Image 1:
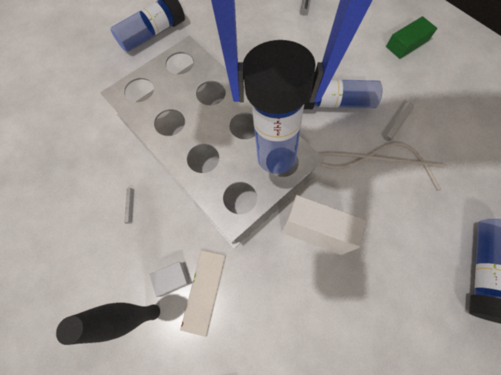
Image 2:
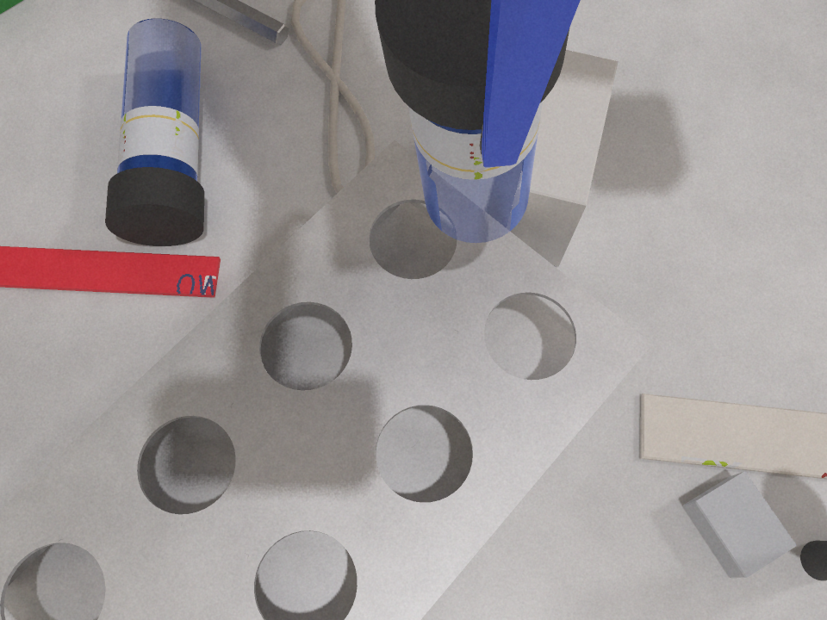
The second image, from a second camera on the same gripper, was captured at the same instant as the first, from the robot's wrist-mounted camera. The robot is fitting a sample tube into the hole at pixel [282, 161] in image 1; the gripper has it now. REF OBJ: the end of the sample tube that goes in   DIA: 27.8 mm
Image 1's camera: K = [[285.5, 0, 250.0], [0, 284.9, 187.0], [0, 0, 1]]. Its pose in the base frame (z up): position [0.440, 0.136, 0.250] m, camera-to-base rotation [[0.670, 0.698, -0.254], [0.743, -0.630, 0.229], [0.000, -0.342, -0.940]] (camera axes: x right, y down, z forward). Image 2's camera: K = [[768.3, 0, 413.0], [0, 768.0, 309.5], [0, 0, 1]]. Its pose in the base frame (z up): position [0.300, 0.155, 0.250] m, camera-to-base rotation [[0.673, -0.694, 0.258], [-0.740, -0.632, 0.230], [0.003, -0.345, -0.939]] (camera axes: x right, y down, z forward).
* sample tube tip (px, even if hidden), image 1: [276, 157]
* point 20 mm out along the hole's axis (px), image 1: [284, 151]
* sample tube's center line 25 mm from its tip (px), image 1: [277, 136]
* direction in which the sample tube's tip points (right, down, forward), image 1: [0.07, 0.43, 0.90]
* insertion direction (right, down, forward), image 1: [0.00, 0.34, 0.94]
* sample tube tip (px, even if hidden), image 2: [476, 195]
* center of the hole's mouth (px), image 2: [413, 238]
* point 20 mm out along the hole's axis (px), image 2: [413, 209]
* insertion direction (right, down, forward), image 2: [0.00, 0.35, 0.94]
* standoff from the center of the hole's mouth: 42.1 mm
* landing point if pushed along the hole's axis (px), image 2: [465, 259]
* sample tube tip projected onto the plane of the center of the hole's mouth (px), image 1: [272, 179]
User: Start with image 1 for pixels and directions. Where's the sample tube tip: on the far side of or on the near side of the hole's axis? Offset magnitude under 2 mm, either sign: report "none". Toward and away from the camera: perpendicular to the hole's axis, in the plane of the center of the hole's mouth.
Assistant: near side
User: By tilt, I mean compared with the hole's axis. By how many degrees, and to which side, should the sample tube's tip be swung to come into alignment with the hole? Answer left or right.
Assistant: 5 degrees, left
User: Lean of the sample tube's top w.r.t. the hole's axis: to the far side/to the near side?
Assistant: far side
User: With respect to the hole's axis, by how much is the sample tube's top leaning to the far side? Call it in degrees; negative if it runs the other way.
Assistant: 4
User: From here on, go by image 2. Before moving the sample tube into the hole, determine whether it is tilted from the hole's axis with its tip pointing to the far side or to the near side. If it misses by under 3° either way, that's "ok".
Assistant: far side
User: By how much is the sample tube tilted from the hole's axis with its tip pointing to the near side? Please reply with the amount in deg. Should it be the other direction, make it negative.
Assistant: -5
